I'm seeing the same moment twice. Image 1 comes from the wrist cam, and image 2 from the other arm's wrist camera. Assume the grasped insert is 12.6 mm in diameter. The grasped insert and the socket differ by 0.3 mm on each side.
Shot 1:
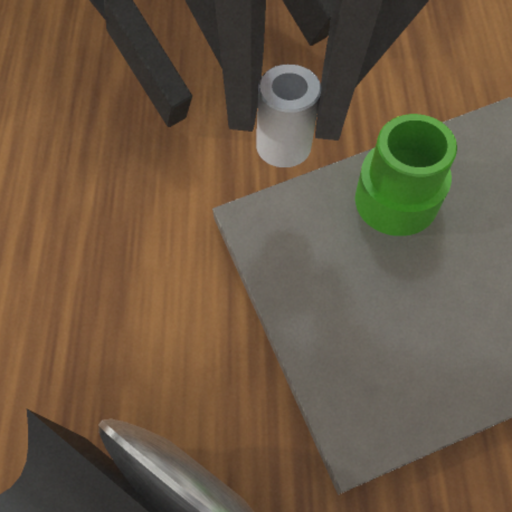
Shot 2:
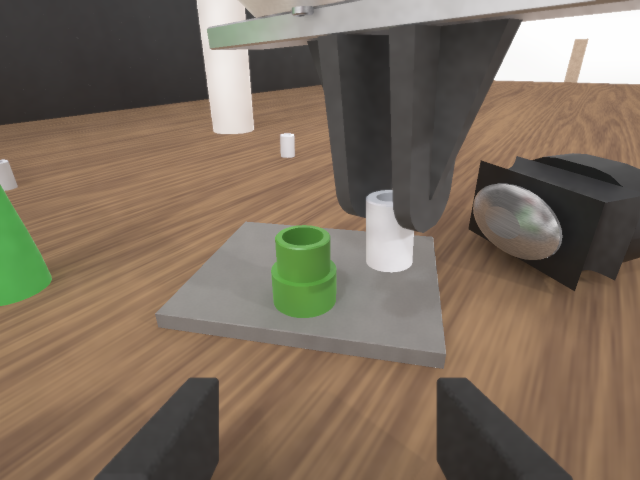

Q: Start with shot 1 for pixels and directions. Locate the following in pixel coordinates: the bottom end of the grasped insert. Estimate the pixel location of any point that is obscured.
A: (283, 144)

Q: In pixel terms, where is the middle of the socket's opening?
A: (417, 143)

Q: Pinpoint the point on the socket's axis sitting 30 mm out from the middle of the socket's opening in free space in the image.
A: (456, 37)

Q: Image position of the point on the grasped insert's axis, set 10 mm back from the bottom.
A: (286, 115)

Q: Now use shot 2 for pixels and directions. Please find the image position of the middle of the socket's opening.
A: (302, 235)

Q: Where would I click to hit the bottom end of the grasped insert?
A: (388, 260)

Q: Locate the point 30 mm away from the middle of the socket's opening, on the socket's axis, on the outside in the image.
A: (299, 140)

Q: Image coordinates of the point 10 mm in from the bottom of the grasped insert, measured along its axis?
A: (389, 227)

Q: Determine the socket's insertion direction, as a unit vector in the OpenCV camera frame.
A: [0.01, 0.90, 0.44]

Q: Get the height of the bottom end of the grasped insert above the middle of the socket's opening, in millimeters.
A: 0.5

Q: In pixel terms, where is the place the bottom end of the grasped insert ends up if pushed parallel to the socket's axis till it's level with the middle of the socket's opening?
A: (388, 262)

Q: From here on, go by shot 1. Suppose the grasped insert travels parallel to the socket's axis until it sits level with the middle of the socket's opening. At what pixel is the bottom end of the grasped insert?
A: (283, 146)

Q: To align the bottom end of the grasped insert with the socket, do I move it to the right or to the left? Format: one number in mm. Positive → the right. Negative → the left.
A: 29.4

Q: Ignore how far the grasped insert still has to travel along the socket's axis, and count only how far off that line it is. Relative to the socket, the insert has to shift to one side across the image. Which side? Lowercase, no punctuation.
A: right
